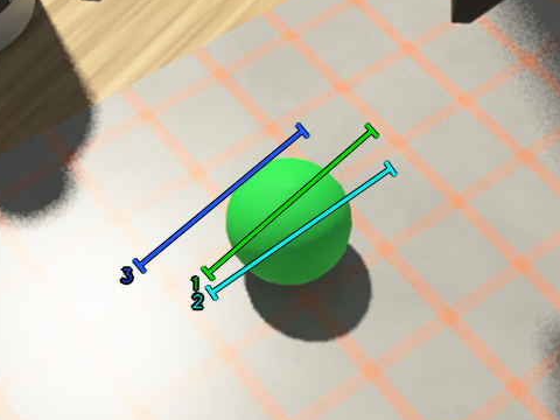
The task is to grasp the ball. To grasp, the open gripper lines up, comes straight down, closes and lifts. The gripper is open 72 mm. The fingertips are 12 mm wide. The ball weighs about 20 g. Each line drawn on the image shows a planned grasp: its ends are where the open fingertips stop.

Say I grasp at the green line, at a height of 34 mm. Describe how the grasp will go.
It slips out of the fingers as they lift.
